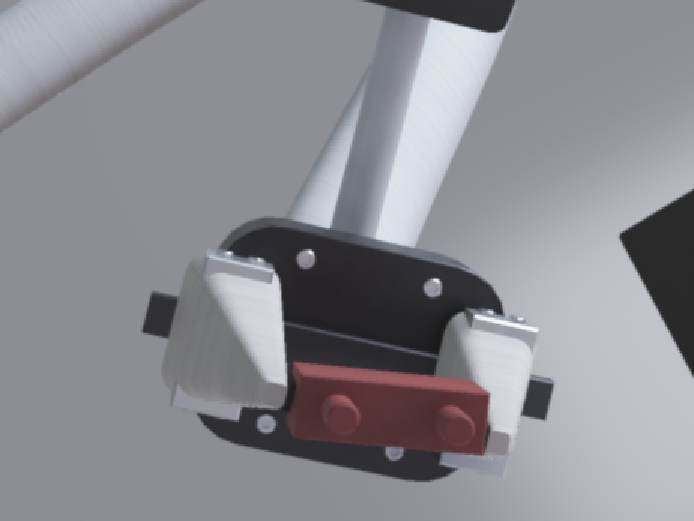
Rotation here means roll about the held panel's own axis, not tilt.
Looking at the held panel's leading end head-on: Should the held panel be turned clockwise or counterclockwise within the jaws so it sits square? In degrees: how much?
6.3° clockwise

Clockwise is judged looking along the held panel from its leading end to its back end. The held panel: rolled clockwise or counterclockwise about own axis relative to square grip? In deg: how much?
6.3° counterclockwise

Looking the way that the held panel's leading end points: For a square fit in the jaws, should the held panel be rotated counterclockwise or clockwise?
counterclockwise

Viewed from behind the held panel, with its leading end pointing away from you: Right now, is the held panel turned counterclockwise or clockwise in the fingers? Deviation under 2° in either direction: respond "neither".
clockwise
